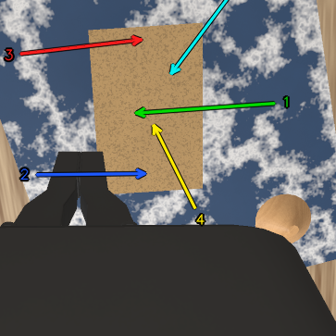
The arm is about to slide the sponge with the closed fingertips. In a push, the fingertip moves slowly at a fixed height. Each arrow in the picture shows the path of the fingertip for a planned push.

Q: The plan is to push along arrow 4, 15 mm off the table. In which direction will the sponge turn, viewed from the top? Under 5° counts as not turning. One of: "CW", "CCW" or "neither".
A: neither
